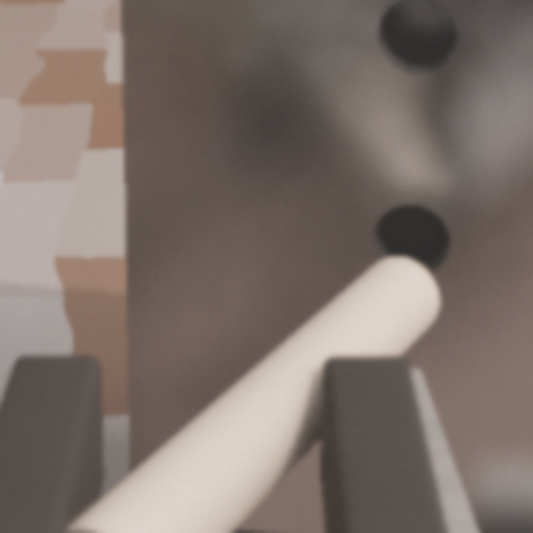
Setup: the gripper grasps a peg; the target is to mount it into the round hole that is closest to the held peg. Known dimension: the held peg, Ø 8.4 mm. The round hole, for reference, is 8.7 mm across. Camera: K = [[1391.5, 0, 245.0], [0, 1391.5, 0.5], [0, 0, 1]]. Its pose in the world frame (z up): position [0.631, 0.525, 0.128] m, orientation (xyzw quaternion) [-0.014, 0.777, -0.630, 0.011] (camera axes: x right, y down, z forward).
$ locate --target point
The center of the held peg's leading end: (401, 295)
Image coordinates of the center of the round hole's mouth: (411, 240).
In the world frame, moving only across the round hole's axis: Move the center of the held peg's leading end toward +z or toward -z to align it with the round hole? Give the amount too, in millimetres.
+z, 2 mm
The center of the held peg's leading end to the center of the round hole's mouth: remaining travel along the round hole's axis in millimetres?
12 mm
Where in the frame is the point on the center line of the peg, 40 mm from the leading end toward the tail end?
(217, 469)
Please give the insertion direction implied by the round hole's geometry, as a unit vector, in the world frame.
[-0.17, -0.99, 0.00]
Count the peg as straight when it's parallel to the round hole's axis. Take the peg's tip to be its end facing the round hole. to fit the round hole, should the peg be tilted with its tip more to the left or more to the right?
left
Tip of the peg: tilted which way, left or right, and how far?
16° to the right
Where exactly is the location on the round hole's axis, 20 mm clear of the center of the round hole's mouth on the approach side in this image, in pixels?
(393, 314)
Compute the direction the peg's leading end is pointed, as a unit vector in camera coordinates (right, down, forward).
[0.47, -0.17, 0.87]
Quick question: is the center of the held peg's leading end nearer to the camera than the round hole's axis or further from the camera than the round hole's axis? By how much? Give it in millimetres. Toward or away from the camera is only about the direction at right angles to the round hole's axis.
further, 1 mm
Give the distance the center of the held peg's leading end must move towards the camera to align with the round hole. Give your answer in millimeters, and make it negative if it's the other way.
1
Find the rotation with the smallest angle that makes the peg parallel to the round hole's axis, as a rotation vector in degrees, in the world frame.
[-1, 0, 16]
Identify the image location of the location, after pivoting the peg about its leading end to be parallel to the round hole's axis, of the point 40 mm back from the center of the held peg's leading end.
(351, 503)
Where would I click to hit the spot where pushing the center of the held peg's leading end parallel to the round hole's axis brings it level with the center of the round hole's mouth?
(411, 253)
